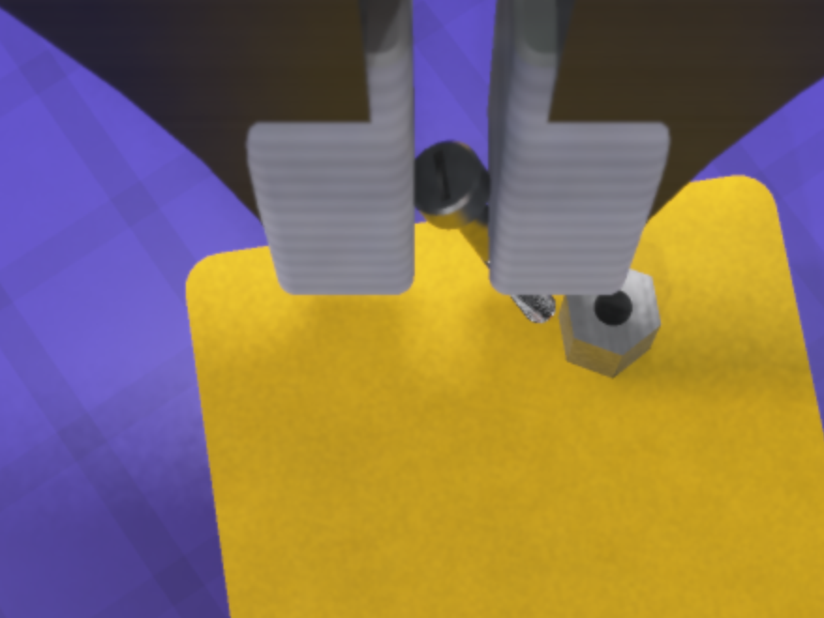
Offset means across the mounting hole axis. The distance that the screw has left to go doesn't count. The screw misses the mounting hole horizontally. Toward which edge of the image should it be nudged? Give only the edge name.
right
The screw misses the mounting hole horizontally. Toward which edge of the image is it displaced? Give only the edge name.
left
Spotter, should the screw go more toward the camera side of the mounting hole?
No
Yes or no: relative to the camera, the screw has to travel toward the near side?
No
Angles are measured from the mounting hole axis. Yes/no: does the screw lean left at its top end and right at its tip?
yes
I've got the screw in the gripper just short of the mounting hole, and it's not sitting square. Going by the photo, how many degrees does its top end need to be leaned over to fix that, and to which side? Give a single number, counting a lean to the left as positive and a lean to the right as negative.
-20°
